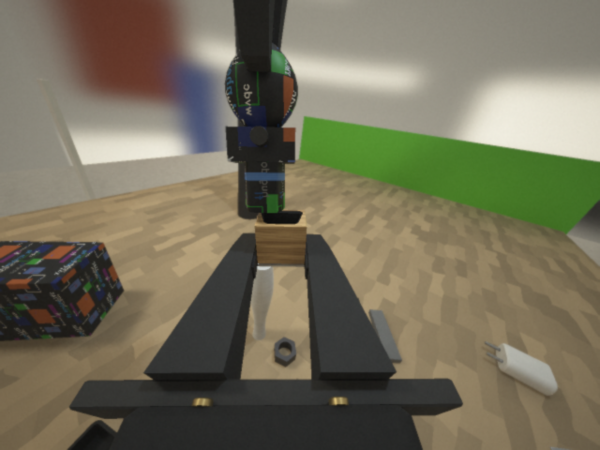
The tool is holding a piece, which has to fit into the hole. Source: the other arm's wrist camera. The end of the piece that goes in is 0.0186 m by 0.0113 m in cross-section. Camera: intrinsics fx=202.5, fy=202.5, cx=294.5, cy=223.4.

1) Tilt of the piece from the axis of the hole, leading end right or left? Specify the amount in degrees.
left, 1°

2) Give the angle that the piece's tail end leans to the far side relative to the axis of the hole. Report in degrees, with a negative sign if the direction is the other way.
18

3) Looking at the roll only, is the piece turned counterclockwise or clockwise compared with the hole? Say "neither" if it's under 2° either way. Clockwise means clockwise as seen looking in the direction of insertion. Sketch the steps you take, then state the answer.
Across its leading end, its midline runs from (245, 210) to (283, 210)
Matched to the hole, that would run from (245, 210) to (283, 210)
So it's rolled about 0°
Answer: neither

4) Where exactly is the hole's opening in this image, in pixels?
(281, 216)

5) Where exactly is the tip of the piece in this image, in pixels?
(264, 210)

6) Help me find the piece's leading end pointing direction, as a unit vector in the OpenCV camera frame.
[-0.01, 0.97, 0.24]

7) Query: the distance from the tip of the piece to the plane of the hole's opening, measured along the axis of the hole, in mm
3.4 mm

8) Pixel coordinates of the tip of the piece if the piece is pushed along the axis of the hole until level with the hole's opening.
(265, 216)

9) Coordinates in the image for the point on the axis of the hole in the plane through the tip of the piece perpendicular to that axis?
(281, 210)

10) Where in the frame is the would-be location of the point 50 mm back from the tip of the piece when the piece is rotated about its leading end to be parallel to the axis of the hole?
(257, 78)
